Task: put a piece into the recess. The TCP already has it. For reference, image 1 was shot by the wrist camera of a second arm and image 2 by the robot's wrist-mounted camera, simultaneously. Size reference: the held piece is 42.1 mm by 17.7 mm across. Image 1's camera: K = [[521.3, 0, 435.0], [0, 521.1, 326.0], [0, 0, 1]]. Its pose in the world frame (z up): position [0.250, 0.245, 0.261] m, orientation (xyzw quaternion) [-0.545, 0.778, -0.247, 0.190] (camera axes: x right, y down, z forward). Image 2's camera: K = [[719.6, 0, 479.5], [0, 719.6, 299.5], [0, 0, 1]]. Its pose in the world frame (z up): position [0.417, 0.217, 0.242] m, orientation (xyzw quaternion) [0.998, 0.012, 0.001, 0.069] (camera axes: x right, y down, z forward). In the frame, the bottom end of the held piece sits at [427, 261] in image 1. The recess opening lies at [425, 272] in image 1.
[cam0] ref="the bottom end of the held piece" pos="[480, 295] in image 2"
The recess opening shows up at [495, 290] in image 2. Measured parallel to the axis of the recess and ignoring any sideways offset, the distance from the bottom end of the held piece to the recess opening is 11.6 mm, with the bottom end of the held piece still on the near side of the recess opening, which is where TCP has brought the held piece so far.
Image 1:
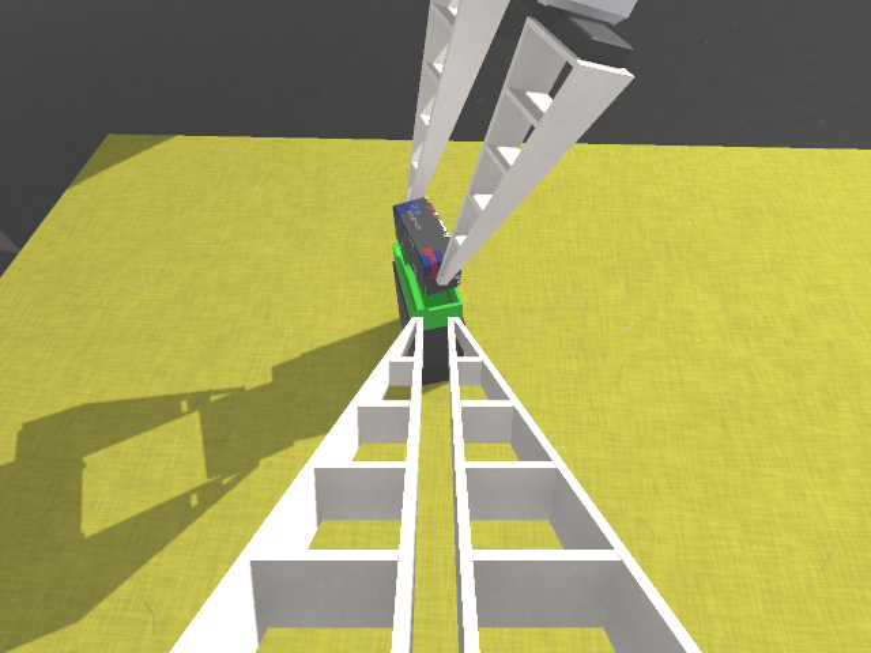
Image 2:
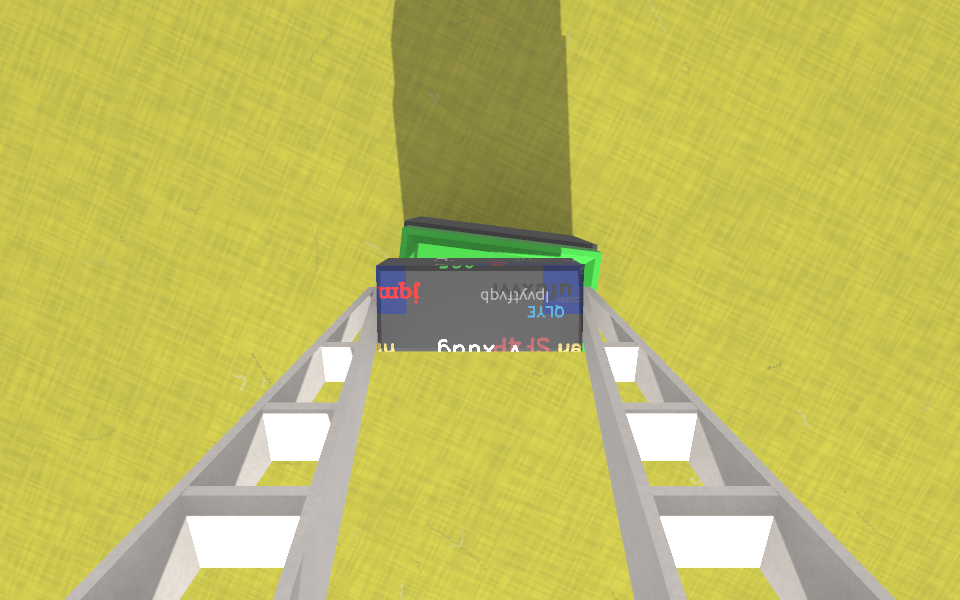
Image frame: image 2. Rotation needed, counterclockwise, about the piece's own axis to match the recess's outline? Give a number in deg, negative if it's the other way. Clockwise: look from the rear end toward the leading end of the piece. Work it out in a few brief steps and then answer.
Across its leading end, its midline runs from [393, 295] to [566, 295]
Matched to the recess, that would run from [394, 284] to [565, 306]
So it's rolled about 7° counterclockwise
Answer: -7
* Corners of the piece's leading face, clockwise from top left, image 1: [398, 239], [428, 230], [458, 286], [426, 296]
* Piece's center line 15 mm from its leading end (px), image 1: [425, 239]
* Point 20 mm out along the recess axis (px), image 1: [424, 243]
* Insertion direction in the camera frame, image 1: [0.03, 0.59, 0.81]
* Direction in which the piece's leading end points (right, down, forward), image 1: [0.03, 0.59, 0.81]
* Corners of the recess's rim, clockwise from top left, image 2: [414, 243], [586, 264], [575, 337], [406, 315]
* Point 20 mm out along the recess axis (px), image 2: [497, 301]
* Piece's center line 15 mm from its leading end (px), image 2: [479, 304]
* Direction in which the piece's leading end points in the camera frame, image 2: [0.00, -0.14, 0.99]
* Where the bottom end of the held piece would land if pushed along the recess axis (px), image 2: [480, 289]
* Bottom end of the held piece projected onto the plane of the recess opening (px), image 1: [428, 277]
